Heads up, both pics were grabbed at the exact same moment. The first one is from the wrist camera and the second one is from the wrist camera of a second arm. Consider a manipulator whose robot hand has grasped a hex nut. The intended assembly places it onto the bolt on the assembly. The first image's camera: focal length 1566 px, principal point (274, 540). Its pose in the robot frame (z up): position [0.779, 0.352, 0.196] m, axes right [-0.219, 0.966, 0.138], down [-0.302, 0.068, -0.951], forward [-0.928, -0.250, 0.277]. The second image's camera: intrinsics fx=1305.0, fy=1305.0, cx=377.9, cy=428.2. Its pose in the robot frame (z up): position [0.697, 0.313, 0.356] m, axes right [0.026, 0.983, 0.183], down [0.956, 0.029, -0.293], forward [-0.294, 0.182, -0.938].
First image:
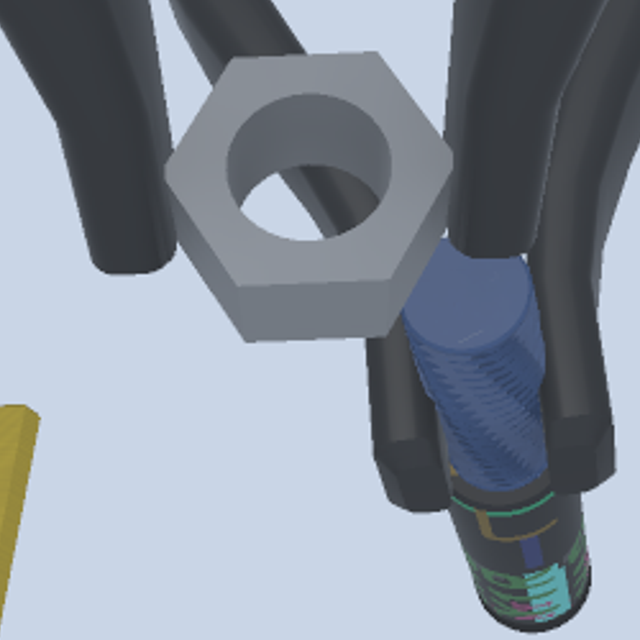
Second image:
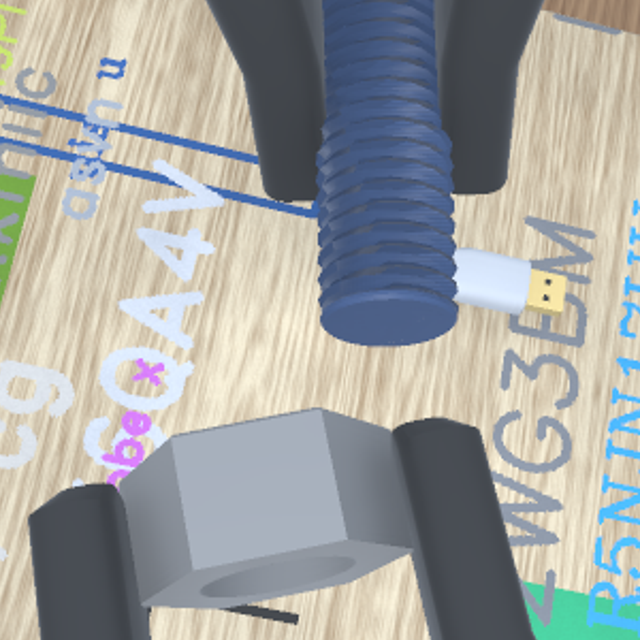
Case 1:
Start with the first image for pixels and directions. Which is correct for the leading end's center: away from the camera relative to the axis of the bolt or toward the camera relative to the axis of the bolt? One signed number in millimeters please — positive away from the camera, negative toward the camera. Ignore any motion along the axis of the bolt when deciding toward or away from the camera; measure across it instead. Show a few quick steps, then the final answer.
The first image: leading end at (311, 232), bolt at (464, 290)
The second image: leading end at (255, 453), bolt at (389, 324)
Let g be the gap along the axis, d the offset away from the first image's camera, and s the offset to the right in the first image
s ≈ -10.5 mm
In the first image it looks 7.6 mm out along the axis: 0.46 g + 0.89 d + 0.07 s = 7.6
In the second image it looks 10.0 mm out along the axis: 0.93 g - 0.36 d - 0.07 s = 10.0
Solving: g = 11.3 mm, d = 3.5 mm
=> 3.5

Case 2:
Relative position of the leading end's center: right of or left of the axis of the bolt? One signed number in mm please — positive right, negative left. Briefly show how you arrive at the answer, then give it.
Leading end at (311, 232), bolt at (464, 290)
Gap along the axis ≈ 11.3 mm
Pushed straight on, it lands at (337, 294)
Its miss has a component of 122.4 px left
Scale that way ≈ 11.64 px/mm
Offset = 122.4 / 11.64 = 10.5 mm
=> -10.5

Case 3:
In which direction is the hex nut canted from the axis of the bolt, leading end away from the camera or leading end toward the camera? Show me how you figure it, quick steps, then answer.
Leading end at (311, 232)
10 mm back along its center line: (308, 167)
If it were straight, that would be at (285, 167)
The difference has a component of 6.4 px toward the camera
At about 11.49 px/mm, that's 6.4 / 11.49 = 0.6 mm
Its rear end leans asin(0.6 / 10) = 3° that way, so its leading end points away from the camera
=> away

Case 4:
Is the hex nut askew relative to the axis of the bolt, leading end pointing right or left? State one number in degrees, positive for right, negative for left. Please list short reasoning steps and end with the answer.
Leading end at (311, 232)
10 mm back along its center line: (308, 167)
If it were straight, that would be at (285, 167)
The difference has a component of 22.9 px right
At about 13.44 px/mm, that's 22.9 / 13.44 = 1.7 mm
Its rear end leans asin(1.7 / 10) = 10° that way, so its leading end points left
=> -10
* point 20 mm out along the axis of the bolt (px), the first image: (435, 169)
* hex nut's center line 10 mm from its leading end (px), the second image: (277, 575)
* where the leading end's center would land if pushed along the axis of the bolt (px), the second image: (255, 321)

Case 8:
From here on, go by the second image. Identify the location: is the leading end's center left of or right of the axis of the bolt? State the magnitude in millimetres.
11.1 mm left

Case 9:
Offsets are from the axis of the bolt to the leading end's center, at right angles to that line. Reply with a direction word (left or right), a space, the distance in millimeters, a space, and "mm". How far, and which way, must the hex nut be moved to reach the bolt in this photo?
right 11.1 mm
